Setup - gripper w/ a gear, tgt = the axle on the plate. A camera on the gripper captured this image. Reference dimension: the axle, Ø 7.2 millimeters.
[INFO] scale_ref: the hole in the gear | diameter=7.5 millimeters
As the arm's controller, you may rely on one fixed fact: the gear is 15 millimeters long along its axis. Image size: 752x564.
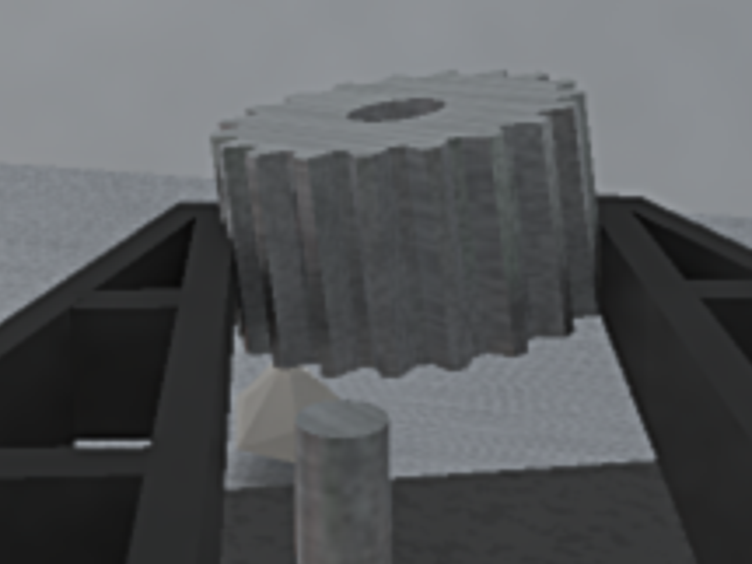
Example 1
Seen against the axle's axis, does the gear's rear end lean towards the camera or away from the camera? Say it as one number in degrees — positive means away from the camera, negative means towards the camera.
1
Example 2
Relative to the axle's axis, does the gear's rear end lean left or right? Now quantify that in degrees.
left, 7°
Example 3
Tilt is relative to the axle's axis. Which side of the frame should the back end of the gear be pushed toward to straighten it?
Right
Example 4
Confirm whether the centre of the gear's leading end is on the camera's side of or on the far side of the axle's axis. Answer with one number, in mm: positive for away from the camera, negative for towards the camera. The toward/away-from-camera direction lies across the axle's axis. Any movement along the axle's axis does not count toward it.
-1.2
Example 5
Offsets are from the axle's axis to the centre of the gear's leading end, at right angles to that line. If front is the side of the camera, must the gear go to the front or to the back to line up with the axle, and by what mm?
To the back, 1.2 mm.
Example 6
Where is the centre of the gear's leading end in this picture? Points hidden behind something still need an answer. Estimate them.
(421, 308)
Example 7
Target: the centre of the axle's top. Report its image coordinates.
(342, 418)
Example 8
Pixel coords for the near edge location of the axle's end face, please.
(341, 437)
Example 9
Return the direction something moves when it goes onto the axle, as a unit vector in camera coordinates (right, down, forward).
[0.00, 0.99, 0.13]
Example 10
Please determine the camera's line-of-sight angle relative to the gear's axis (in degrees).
72°
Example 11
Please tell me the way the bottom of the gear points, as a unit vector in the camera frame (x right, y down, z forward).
[0.12, 0.99, 0.11]
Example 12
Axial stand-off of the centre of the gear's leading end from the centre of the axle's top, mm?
9.1 mm
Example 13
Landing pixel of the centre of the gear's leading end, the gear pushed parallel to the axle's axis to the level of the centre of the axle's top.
(420, 424)
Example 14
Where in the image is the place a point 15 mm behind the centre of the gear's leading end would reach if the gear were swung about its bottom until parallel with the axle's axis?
(421, 113)
